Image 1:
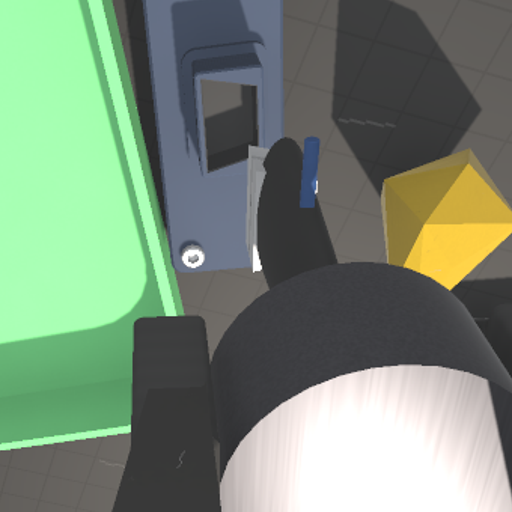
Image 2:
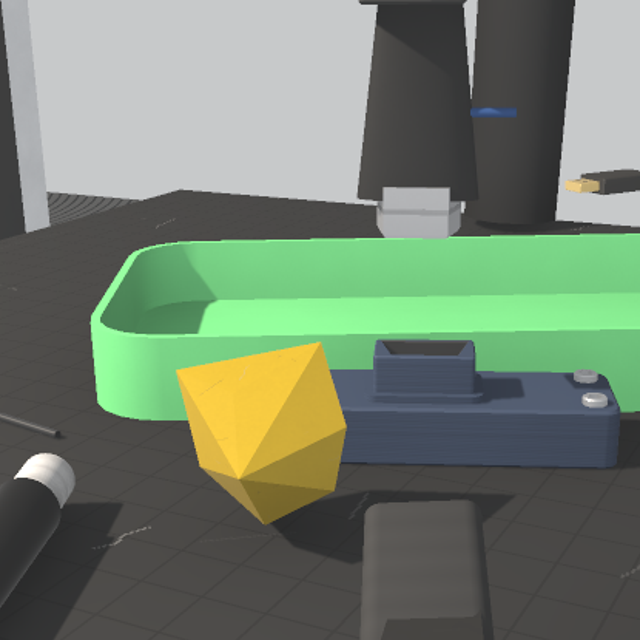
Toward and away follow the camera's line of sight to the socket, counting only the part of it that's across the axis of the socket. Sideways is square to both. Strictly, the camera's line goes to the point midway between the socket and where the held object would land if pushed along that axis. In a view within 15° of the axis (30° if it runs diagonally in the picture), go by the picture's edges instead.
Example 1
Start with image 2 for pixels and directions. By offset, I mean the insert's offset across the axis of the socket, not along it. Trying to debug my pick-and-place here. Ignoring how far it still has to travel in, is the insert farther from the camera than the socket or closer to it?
Closer

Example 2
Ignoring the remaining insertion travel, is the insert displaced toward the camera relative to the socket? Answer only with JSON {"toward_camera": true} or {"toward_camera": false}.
{"toward_camera": true}

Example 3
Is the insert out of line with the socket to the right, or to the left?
left

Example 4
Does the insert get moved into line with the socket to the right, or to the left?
right
